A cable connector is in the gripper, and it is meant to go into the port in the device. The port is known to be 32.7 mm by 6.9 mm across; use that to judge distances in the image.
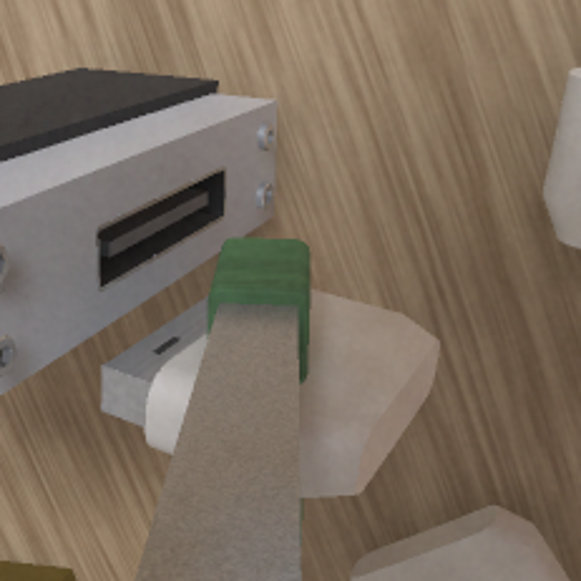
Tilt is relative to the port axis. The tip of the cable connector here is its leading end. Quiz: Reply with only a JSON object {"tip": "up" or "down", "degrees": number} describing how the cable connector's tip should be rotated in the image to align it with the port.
{"tip": "down", "degrees": 6}
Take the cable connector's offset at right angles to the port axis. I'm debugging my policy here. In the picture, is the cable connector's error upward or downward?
Downward
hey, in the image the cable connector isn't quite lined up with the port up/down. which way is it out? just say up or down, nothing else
down
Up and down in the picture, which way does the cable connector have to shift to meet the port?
Up
